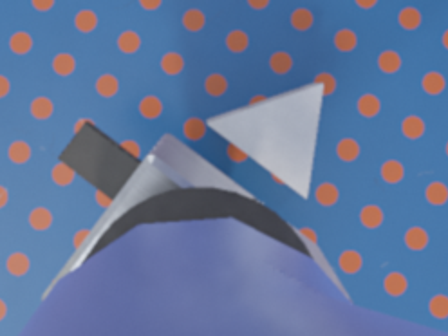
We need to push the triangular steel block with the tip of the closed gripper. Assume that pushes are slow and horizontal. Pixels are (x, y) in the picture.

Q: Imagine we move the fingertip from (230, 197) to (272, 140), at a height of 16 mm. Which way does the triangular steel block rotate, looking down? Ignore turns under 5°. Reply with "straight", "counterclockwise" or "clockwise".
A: straight
